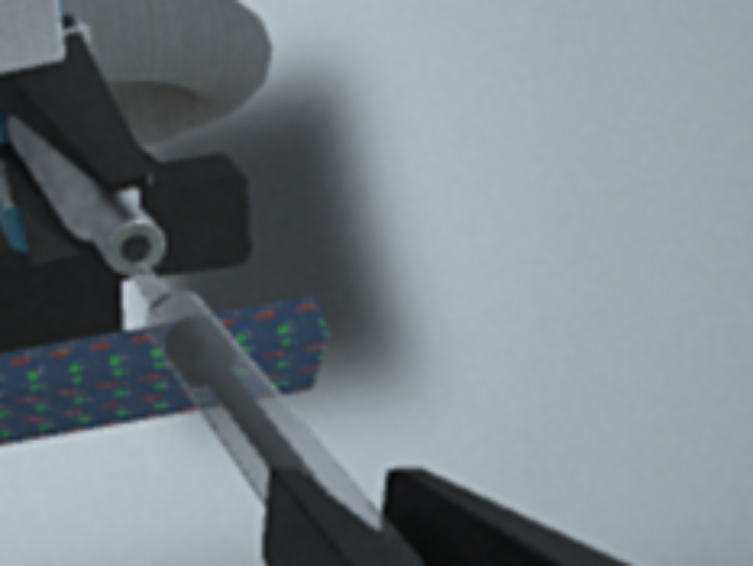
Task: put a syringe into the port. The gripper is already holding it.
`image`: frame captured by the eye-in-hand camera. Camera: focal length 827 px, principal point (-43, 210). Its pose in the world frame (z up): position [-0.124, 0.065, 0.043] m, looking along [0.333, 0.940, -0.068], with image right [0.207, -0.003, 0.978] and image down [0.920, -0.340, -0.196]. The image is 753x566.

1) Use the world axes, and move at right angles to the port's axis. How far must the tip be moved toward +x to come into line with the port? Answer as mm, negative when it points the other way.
+9.8
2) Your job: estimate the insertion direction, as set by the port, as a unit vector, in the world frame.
[-0.06, 0.99, -0.12]
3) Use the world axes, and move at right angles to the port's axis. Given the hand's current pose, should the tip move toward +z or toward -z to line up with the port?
+z
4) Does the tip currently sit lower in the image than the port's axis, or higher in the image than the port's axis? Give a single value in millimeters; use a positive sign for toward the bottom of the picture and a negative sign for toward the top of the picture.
-8.1
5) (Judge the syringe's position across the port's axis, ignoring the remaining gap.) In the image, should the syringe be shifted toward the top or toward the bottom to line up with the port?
Toward the bottom
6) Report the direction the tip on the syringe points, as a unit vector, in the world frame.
[-0.06, 0.99, -0.12]
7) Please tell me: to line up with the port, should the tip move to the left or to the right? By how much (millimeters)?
right, 9.2 mm
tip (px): (138, 270)
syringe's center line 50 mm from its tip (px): (255, 424)
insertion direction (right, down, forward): [-0.13, -0.37, 0.92]
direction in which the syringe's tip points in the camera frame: [-0.13, -0.37, 0.92]
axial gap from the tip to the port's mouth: 26.8 mm
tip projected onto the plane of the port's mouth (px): (99, 218)
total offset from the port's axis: 12.3 mm
